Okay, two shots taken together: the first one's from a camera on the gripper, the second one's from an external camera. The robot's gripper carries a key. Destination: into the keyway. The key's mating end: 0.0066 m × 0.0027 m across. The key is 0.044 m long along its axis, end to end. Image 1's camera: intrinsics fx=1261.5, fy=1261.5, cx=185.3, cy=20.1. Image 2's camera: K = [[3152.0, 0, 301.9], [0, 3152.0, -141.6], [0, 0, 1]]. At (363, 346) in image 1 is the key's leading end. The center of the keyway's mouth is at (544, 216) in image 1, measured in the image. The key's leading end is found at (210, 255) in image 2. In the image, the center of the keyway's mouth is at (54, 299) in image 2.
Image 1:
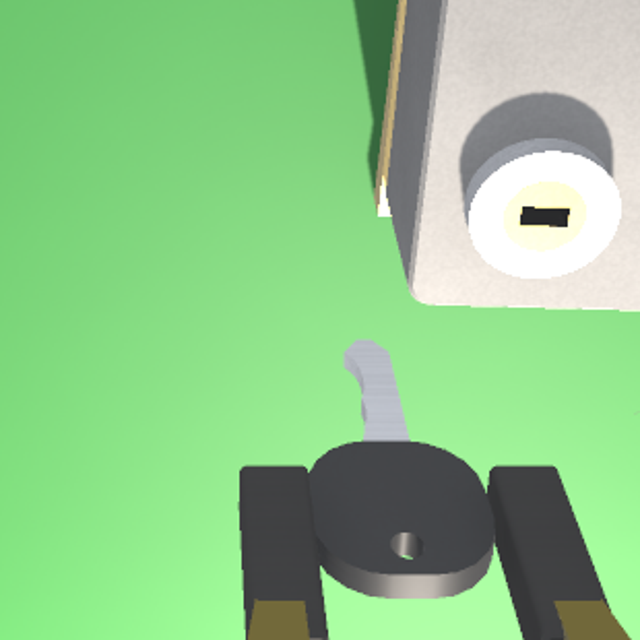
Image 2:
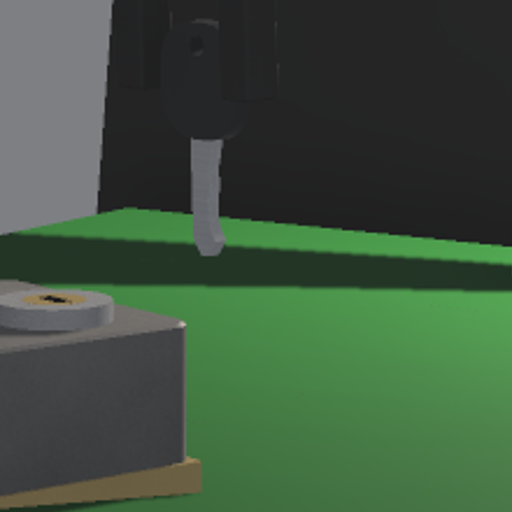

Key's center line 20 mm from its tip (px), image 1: (382, 440)
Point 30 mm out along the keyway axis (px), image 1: (602, 347)
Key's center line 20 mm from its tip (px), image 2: (207, 150)
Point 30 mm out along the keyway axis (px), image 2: (54, 144)
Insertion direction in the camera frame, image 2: [-0.01, 1.00, 0.04]
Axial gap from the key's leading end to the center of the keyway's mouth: 10 mm
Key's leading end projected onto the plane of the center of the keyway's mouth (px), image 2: (209, 309)
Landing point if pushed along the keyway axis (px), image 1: (355, 302)

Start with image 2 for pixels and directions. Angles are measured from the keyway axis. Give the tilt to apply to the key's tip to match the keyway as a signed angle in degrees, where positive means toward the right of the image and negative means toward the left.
-2.0°

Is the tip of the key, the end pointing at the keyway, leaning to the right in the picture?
Yes

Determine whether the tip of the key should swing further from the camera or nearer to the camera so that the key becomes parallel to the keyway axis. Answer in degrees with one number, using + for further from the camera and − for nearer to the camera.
-0.8

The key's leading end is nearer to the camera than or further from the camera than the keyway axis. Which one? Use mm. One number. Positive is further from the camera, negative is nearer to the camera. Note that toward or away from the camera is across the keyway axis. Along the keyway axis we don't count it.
-11

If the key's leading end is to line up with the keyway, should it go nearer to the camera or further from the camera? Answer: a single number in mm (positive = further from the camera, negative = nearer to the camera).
11

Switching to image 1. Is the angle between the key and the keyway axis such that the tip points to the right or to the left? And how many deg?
1.3 degrees left
